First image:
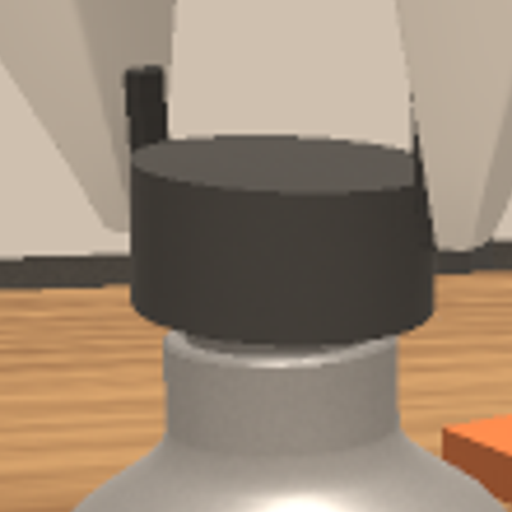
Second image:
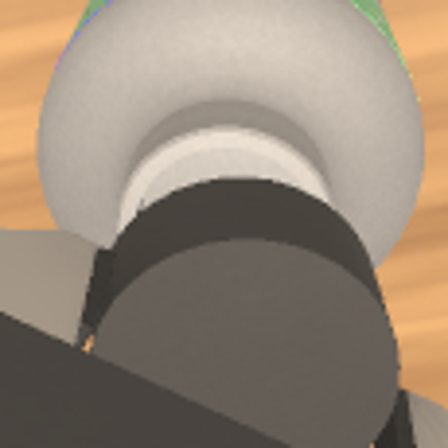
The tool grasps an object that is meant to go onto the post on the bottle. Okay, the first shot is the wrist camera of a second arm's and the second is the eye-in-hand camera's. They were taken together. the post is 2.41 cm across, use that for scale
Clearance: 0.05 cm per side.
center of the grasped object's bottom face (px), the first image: (283, 305)
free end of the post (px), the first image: (280, 333)
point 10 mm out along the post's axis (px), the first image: (277, 236)
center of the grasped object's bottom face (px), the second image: (236, 303)
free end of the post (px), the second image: (225, 233)
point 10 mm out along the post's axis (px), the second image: (224, 275)
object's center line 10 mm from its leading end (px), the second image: (241, 354)
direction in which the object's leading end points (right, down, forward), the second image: [0.02, -0.39, 0.92]
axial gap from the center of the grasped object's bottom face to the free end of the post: 4.3 mm
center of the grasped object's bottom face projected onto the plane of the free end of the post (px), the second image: (236, 284)
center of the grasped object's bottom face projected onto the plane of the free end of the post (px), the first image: (284, 347)
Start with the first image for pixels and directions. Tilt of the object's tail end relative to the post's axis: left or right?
right
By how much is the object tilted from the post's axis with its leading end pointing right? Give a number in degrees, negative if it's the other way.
-3
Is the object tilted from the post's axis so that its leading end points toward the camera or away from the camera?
away
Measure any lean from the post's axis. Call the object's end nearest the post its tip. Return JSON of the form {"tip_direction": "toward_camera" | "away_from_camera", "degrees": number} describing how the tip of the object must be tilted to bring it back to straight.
{"tip_direction": "toward_camera", "degrees": 2}
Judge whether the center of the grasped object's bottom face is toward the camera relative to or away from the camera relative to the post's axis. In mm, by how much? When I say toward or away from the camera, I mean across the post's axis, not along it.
toward, 6.3 mm
